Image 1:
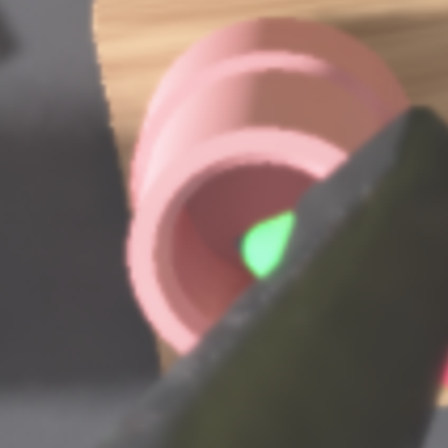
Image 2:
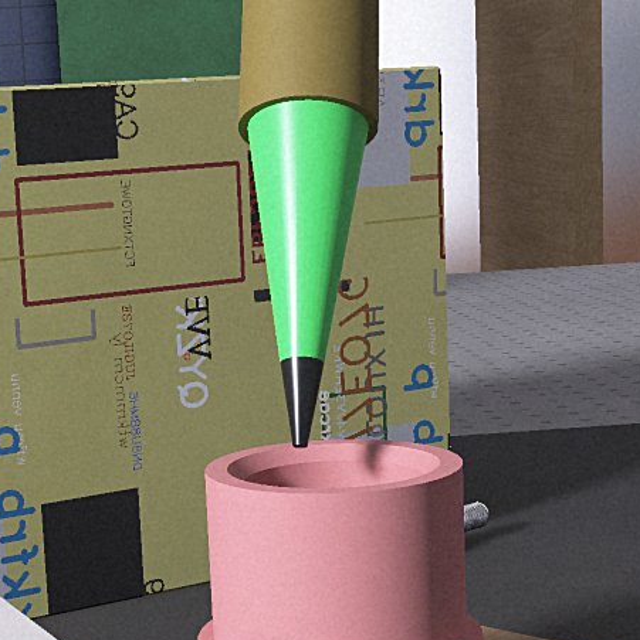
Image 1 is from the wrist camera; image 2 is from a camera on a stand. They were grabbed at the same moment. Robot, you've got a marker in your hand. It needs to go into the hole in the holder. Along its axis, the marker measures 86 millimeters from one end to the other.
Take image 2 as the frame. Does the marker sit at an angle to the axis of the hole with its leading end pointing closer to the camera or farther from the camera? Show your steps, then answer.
If it were straight, the marker would be seen about 79° from end-on
It's seen about 106° from end-on
Its tail end leans 106 - 79 = 27° farther from the camera, so its leading end points closer to the camera
Answer: closer
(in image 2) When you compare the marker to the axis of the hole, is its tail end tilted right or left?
right
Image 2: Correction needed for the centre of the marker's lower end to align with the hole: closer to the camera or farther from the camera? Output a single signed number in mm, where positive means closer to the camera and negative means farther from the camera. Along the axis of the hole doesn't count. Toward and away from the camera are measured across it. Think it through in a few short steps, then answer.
Image 2: leading end at [300, 446], hole at [332, 464]
Image 1: leading end at [241, 243], hole at [266, 258]
Let g be the gap along the axis, d the offset away from image 2's camera, and s the offset to the right in image 2
s ≈ -4.0 mm
In image 2 it looks 2.4 mm out along the axis: 0.98 g + 0.21 d = 2.4
In image 1 it looks -1.4 mm out along the axis: 0.39 g - 0.77 d + 0.51 s = -1.4
Solving: g = 2.4 mm, d = 0.4 mm
Answer: 0.4
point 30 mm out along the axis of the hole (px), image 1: [251, 368]
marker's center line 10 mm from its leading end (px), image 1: [267, 248]
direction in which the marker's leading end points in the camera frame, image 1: [-0.35, -0.08, 0.93]
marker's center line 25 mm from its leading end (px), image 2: [304, 263]
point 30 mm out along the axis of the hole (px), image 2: [323, 226]
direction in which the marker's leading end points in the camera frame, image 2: [-0.06, 0.96, -0.29]
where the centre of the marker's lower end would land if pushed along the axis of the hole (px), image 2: [300, 465]
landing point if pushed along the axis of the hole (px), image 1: [242, 235]
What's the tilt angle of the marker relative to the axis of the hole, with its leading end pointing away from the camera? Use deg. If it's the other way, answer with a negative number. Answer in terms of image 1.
22
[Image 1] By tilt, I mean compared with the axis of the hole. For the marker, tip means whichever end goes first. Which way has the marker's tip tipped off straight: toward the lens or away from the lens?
Away from the lens, by 22°.
